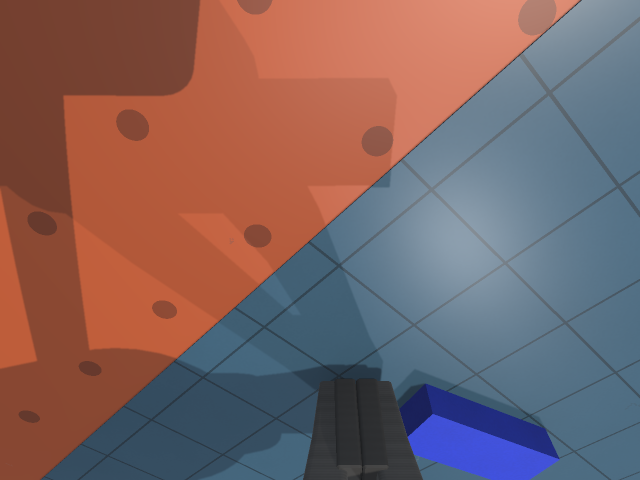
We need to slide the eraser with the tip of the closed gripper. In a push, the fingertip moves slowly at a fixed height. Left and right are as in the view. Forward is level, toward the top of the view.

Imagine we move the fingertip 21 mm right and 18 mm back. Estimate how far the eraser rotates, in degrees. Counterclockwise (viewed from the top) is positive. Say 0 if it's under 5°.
12
